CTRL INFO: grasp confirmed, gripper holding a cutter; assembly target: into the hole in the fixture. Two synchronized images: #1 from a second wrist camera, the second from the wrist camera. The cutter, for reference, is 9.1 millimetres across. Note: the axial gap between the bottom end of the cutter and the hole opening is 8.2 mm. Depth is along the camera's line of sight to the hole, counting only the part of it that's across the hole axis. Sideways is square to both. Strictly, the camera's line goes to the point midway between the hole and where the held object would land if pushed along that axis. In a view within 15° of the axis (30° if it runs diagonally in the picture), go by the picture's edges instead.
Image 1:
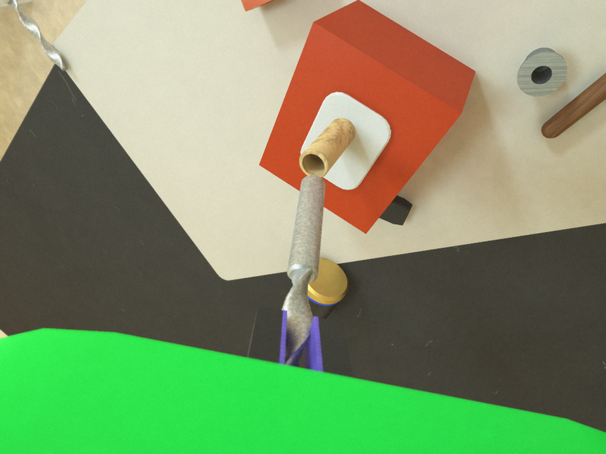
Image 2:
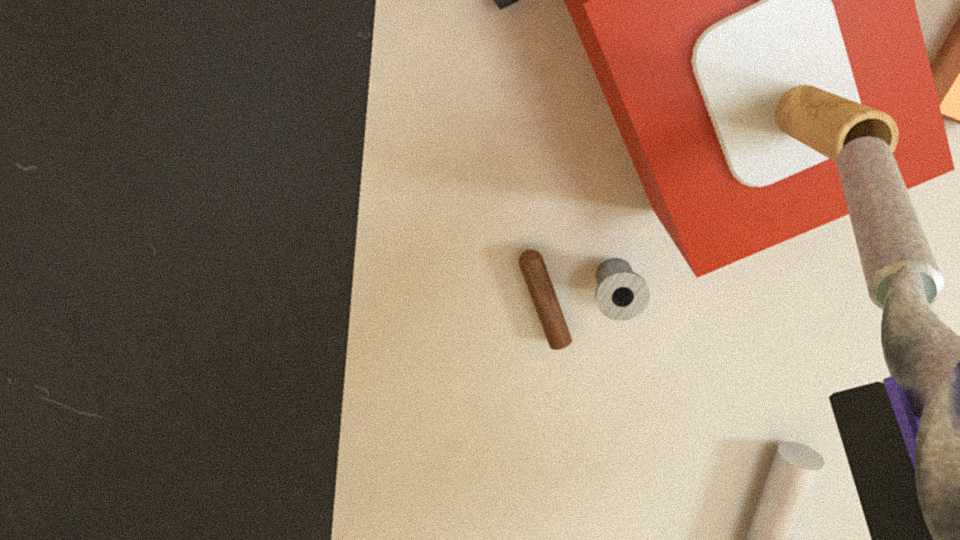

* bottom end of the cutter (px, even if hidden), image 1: (313,183)
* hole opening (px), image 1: (313,165)
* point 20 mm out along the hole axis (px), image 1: (290,191)
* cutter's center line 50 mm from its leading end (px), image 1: (300,292)
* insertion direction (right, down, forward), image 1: [0.41, -0.57, 0.71]
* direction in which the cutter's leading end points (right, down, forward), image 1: [0.09, -0.69, 0.71]
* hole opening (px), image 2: (867,142)
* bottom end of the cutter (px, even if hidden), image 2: (863,157)
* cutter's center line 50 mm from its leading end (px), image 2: (914,317)
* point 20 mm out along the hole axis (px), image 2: (924,168)
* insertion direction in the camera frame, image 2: [0.02, -0.40, 0.92]
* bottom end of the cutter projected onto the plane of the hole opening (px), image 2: (843,147)
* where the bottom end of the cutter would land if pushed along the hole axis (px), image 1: (321,173)

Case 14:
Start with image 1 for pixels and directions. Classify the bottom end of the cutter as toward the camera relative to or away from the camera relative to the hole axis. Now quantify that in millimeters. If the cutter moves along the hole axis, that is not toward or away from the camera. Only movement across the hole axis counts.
0 mm

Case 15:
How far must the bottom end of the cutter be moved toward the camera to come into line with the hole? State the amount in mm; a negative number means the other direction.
0

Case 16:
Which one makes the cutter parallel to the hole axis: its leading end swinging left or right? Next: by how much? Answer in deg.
right, 19°

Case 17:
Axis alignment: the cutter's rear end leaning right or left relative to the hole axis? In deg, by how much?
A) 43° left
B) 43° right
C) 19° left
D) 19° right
D

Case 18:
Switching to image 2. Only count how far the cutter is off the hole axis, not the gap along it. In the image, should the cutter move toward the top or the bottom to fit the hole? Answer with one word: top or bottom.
top

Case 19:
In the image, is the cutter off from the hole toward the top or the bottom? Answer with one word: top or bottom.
bottom

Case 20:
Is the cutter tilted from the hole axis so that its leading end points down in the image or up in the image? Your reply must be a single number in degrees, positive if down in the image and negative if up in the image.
-17

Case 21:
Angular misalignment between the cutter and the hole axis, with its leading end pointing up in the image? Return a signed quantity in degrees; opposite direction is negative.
17
